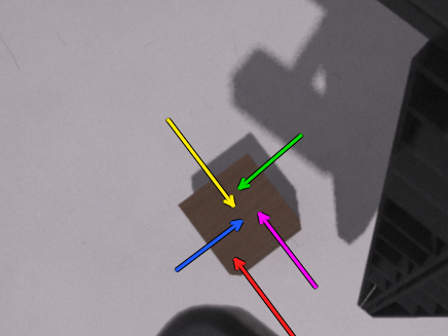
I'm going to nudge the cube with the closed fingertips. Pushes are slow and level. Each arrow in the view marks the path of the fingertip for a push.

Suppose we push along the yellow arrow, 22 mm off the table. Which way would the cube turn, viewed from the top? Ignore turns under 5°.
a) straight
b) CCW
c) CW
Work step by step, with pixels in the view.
The push goes from [168, 119] to [233, 205].
In the view, it goes mostly down.
The center of mass is at [244, 218].
The push's line passes through the center of mass.
Pushing down, through the center of mass, slides it with almost no turn.
Answer: a
